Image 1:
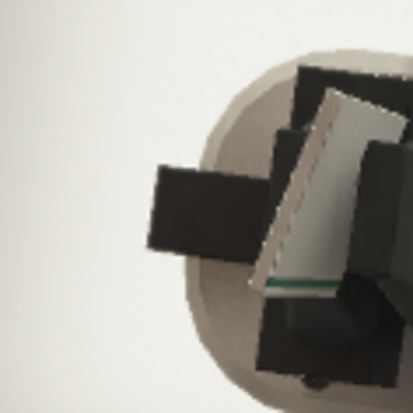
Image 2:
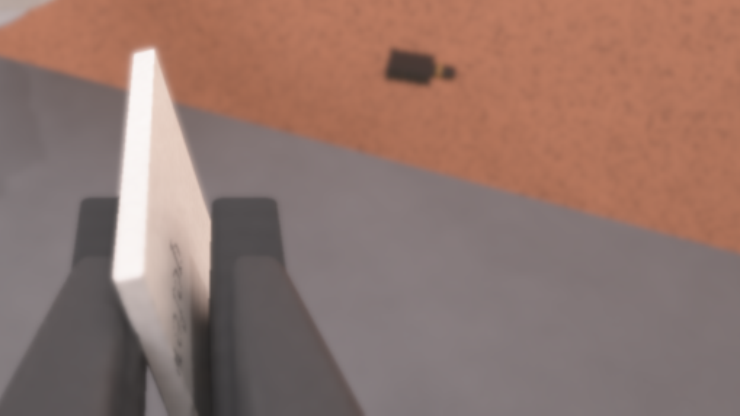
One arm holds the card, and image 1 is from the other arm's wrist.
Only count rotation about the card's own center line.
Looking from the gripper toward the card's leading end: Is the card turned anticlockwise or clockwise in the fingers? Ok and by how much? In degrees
anticlockwise, 15°
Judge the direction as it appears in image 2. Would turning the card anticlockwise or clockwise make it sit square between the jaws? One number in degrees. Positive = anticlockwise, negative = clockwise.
-15
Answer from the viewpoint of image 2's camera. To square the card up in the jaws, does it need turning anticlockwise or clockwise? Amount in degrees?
clockwise, 15°
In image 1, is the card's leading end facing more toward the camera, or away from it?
toward
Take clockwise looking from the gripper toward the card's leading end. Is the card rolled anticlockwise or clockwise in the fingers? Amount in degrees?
anticlockwise, 15°
